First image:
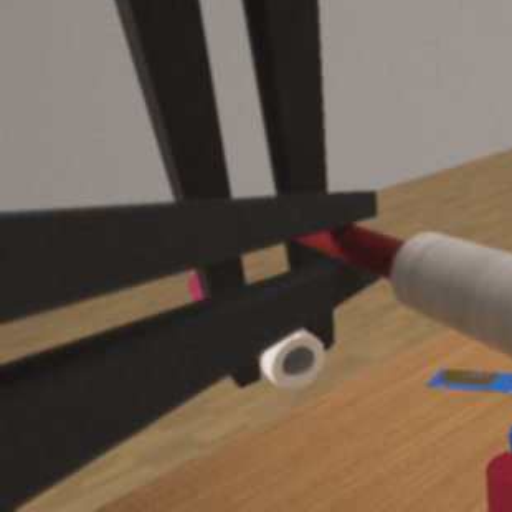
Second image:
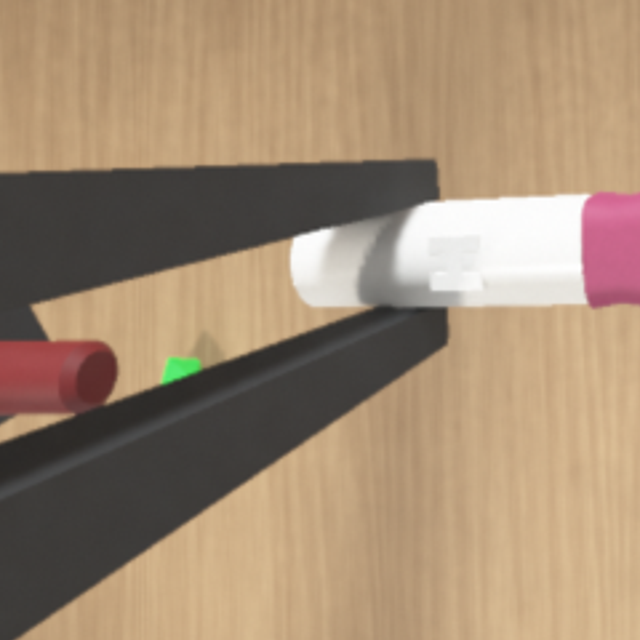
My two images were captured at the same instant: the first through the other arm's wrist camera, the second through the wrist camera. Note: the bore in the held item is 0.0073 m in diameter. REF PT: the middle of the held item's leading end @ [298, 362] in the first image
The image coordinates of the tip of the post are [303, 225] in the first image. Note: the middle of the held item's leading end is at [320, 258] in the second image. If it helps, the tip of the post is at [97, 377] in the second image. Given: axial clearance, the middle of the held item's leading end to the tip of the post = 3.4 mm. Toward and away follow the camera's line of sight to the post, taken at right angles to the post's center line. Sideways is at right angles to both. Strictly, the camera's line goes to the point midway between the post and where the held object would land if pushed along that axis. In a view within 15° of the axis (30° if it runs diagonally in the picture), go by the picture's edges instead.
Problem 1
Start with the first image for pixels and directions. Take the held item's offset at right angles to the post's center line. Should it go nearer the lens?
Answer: Yes
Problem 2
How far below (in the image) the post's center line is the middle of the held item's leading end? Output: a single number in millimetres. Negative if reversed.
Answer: 24.6
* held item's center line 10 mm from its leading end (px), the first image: [282, 349]
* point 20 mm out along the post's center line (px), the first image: [272, 213]
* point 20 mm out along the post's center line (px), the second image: [273, 376]
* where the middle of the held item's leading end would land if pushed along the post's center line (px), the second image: [297, 258]
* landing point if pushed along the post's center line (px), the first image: [304, 367]
